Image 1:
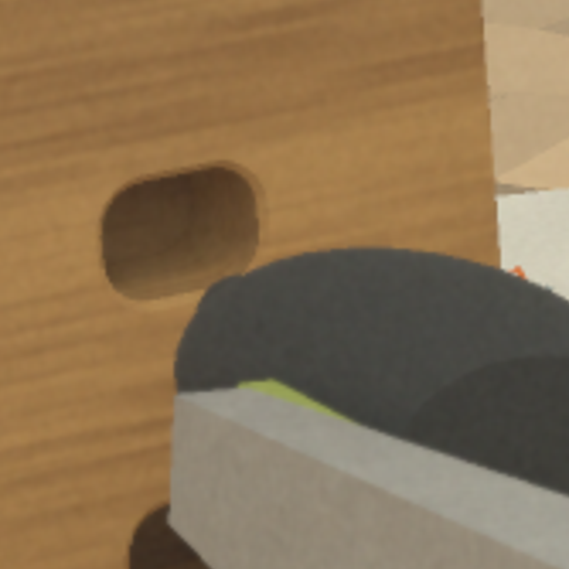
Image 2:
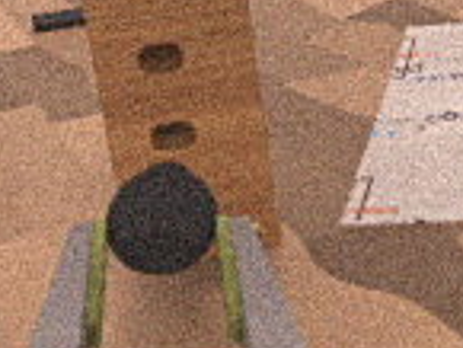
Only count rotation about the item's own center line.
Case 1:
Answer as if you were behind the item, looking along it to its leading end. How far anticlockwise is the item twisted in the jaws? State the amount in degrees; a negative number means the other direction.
0
